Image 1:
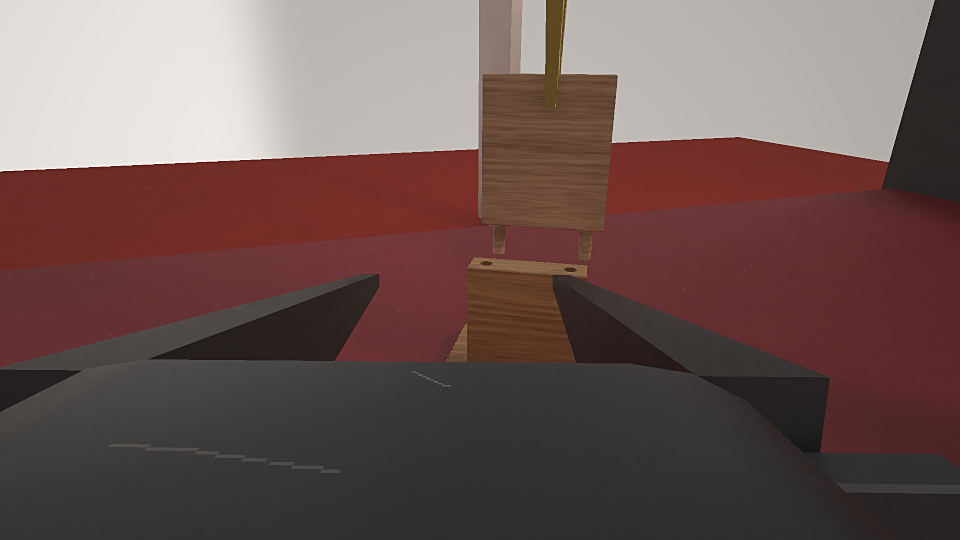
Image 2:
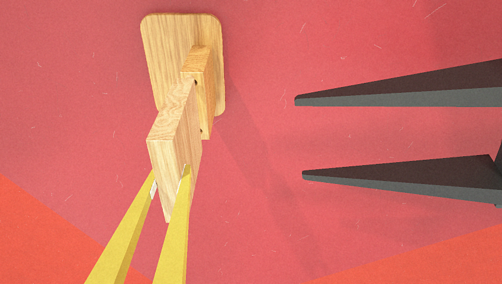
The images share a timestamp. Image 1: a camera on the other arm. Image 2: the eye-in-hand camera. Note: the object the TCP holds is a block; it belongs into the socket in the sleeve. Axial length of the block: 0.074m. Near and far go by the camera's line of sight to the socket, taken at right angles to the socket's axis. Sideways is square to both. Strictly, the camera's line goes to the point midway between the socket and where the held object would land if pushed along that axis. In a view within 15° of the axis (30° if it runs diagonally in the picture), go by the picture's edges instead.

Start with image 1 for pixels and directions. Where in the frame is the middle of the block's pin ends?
[540, 256]
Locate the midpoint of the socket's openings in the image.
[527, 266]
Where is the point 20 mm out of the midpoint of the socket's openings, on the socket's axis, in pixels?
[529, 222]
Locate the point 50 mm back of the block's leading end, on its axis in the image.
[546, 138]
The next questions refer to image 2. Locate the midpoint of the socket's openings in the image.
[195, 108]
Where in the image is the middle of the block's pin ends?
[193, 105]
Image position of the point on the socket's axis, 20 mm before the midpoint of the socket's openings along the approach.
[191, 124]
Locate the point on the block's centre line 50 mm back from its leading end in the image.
[178, 152]
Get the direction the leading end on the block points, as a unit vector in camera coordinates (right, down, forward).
[0.00, -0.59, 0.81]
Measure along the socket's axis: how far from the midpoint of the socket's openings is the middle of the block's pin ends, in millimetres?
5 mm
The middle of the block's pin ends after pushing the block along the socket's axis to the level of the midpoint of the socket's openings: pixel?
[194, 101]
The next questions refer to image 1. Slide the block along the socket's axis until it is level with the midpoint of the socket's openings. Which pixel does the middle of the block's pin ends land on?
[540, 267]
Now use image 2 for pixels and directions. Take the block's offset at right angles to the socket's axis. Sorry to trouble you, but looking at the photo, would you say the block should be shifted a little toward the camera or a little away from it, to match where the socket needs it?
away
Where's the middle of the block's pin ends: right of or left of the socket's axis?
Left
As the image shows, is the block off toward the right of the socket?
No
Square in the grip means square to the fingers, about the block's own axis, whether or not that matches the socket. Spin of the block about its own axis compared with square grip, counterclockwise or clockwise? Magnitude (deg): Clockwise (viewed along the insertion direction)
0°
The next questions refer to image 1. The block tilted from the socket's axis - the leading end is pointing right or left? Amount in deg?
0°
